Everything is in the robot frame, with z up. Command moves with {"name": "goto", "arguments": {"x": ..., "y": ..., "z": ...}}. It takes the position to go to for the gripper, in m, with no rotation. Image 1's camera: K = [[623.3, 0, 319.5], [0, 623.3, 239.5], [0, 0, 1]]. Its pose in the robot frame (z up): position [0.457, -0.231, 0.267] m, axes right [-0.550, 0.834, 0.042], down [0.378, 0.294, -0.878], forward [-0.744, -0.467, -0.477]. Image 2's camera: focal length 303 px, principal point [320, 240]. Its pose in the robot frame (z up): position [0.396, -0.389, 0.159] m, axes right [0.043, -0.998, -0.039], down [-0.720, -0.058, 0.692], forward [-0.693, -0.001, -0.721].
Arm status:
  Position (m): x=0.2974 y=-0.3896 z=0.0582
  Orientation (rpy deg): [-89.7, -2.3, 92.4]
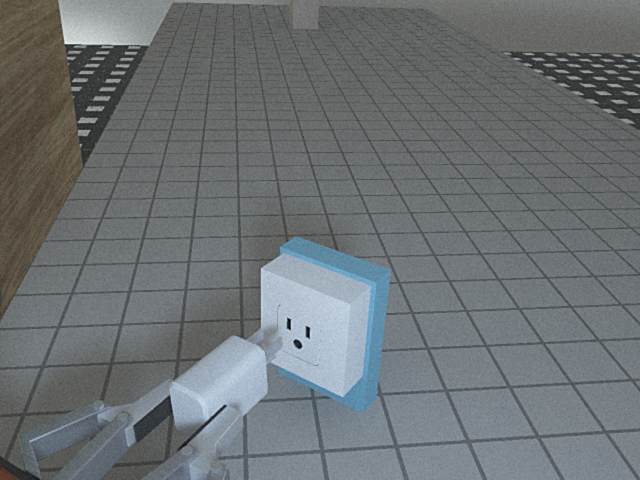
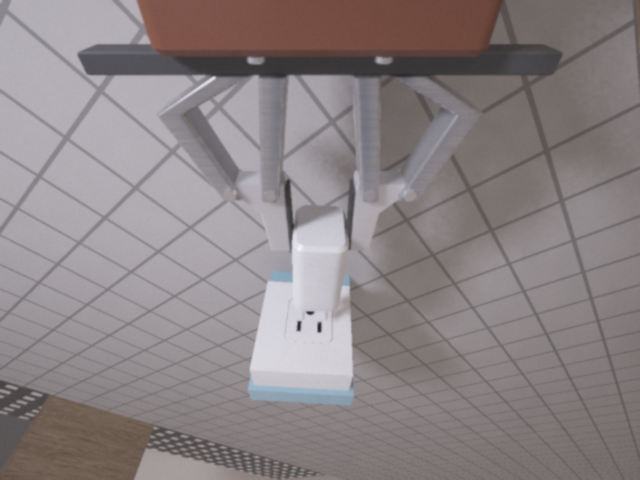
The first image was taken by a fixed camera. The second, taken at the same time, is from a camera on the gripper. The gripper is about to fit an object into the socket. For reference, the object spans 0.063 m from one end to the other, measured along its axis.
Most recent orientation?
[-89.7, -2.3, 92.4]
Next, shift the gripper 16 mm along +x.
{"name": "goto", "arguments": {"x": 0.3134, "y": -0.3896, "z": 0.0582}}
